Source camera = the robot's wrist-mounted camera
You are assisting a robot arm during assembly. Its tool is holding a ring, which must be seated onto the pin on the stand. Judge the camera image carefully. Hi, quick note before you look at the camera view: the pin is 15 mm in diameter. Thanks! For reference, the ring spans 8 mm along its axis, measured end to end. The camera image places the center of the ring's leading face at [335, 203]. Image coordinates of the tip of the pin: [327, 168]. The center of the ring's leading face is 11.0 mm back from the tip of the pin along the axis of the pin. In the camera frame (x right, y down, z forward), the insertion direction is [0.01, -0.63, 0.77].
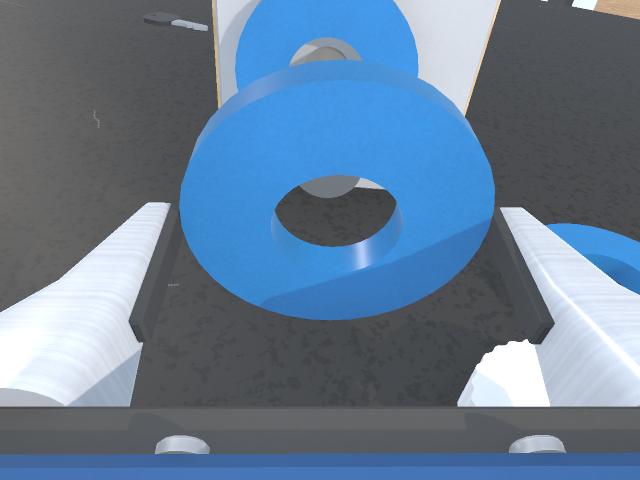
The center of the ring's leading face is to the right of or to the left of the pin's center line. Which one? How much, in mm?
right, 1 mm
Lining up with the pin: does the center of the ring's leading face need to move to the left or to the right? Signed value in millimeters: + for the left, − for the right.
+1
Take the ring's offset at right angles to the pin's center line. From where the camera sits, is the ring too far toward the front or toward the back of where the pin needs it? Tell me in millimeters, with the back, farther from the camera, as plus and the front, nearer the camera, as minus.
+1 mm
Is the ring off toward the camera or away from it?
away
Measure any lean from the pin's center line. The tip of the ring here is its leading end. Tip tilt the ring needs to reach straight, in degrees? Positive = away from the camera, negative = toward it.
+4.7°
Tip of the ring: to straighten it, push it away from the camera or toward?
Away
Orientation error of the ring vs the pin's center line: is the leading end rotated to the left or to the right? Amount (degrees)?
left, 1.3 deg
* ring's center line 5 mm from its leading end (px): [336, 219]
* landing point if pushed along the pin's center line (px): [334, 174]
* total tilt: 4.8 deg
